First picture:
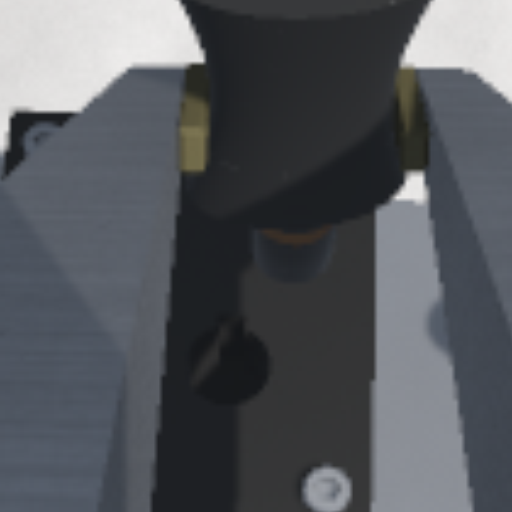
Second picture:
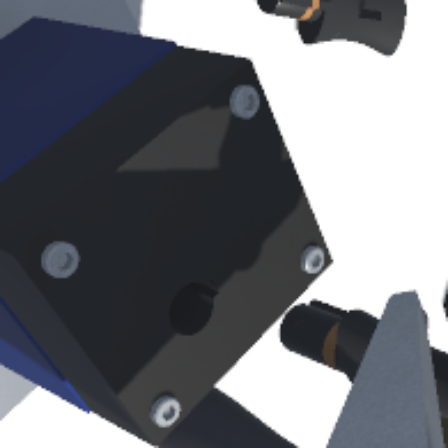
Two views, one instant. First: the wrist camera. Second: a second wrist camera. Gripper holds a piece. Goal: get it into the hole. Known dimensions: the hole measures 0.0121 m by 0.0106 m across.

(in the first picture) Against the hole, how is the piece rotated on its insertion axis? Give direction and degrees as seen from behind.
Anticlockwise 8°
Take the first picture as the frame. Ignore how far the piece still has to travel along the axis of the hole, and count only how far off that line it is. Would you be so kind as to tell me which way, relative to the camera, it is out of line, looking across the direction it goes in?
Away from the camera
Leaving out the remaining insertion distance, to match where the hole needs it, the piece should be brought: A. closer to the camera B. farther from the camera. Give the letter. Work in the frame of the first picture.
A
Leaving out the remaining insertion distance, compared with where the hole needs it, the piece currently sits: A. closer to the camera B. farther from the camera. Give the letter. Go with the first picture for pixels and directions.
B
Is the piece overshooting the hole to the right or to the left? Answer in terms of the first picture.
right
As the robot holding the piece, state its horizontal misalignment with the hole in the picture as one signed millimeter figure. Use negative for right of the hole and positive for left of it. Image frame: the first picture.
-8 mm
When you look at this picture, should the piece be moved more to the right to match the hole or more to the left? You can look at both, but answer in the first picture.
left
